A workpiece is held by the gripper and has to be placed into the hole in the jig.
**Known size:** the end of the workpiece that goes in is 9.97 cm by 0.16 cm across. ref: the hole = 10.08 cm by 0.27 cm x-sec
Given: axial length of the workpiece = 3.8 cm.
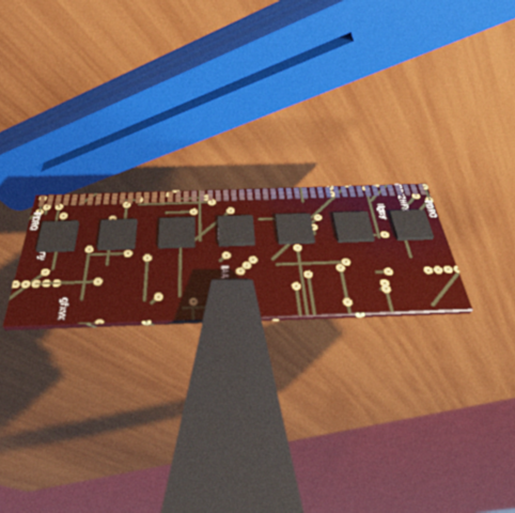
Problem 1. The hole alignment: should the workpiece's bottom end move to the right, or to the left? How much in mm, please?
Left, 16.4 mm

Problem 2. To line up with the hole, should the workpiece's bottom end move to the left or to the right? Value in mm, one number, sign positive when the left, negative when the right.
16.4

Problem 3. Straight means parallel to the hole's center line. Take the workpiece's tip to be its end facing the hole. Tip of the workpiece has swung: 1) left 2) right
1

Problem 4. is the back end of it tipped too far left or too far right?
right

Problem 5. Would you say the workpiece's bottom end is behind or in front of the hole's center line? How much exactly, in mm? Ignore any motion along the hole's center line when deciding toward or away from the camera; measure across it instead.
Behind, 3.5 mm

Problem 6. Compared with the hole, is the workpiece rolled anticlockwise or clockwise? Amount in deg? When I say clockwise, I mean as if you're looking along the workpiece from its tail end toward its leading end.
Clockwise, 26°

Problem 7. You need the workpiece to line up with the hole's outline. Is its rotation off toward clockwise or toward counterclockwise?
It's off toward clockwise.

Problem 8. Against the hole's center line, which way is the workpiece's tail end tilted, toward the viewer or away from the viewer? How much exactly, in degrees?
Away, 1°

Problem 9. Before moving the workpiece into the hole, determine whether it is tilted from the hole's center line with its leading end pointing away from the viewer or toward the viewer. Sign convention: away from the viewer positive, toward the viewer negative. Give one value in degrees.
-1
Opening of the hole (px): (175, 111)
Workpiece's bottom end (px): (232, 190)
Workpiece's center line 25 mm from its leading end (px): (237, 271)
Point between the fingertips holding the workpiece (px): (232, 291)
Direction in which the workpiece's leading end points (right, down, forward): [-0.04, -0.81, 0.59]
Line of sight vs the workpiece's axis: 46°
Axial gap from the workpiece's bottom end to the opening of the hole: 26.3 mm
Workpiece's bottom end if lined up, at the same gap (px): (168, 176)
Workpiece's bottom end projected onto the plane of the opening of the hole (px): (232, 125)
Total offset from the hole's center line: 16.7 mm
